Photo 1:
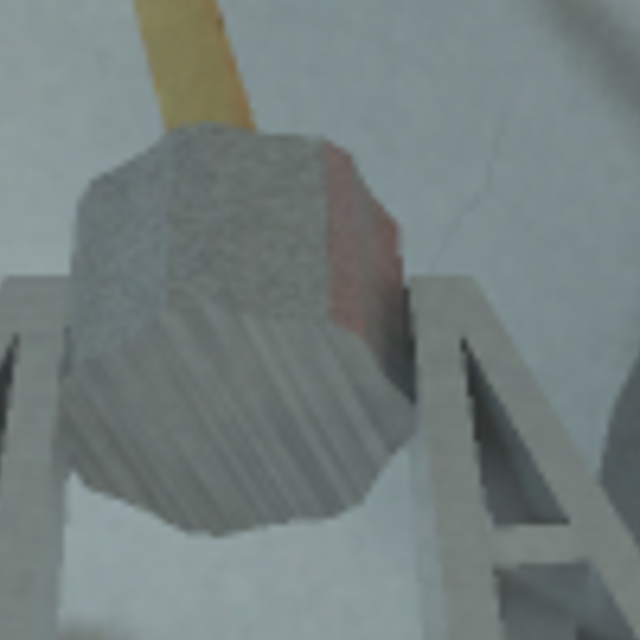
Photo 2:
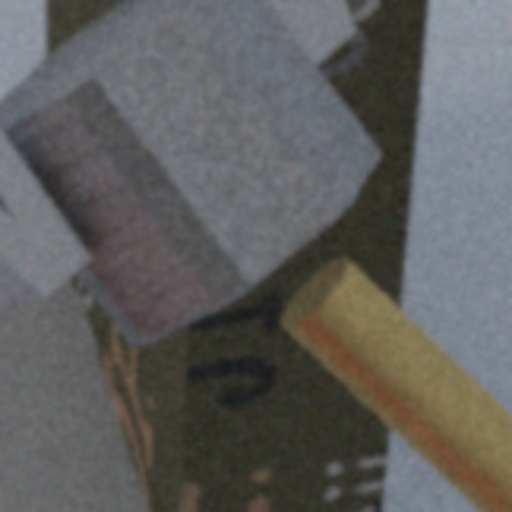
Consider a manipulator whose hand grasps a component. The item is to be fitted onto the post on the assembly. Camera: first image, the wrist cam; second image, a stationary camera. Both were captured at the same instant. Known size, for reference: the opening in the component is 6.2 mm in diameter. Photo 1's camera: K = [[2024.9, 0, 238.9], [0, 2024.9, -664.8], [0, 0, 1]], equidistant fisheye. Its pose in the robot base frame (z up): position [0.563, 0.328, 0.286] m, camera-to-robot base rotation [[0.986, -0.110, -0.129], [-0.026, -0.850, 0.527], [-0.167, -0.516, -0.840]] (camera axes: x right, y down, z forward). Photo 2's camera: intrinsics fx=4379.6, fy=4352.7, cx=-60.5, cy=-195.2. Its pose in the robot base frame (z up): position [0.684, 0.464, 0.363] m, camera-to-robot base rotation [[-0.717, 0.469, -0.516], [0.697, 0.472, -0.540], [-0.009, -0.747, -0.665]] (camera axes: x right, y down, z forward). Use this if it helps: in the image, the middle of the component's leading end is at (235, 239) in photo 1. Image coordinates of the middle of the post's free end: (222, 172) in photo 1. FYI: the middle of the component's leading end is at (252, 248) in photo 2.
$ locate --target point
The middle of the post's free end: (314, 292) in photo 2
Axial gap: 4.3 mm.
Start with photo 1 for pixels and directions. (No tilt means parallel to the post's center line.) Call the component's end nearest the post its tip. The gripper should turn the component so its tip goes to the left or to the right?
So the tip goes to the left.
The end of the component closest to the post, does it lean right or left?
It leans right.
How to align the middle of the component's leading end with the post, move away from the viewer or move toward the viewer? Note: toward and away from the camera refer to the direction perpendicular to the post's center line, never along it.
Toward
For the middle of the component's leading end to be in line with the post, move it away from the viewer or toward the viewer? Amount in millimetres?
Toward, 2 mm
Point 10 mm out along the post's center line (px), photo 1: (251, 276)
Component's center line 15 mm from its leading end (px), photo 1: (234, 412)
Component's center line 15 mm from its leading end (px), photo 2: (110, 60)
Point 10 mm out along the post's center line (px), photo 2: (201, 185)
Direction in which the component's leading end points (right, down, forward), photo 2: [0.60, 0.80, 0.07]
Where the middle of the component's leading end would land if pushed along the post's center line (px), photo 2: (301, 294)
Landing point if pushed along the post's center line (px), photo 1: (223, 195)
